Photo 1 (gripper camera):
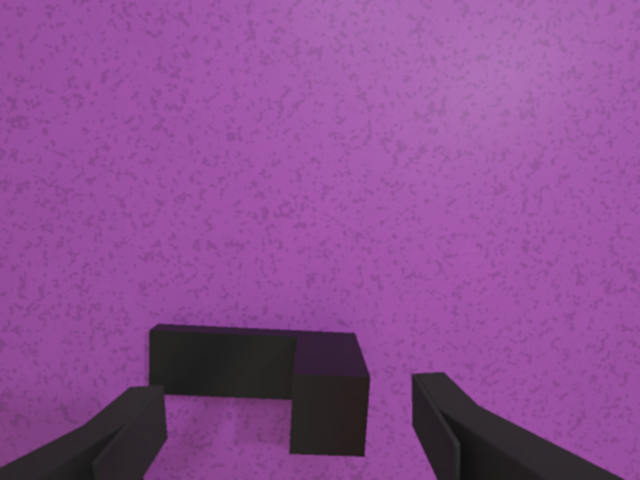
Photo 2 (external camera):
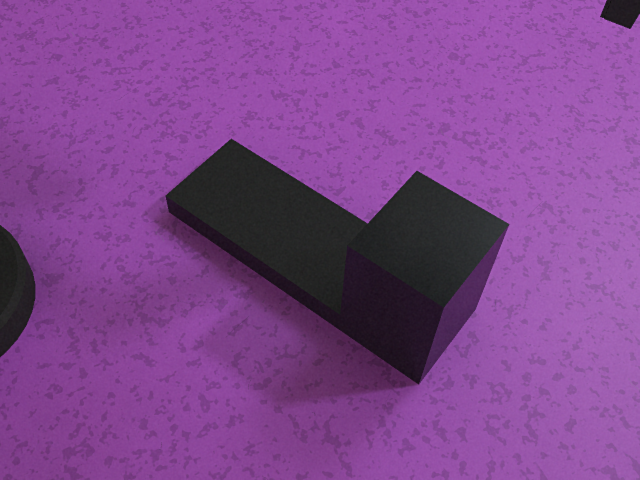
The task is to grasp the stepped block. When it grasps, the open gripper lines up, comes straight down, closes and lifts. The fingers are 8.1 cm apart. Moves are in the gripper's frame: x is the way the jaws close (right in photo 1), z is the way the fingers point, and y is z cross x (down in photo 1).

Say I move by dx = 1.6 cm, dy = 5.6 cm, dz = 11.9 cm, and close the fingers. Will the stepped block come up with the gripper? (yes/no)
yes
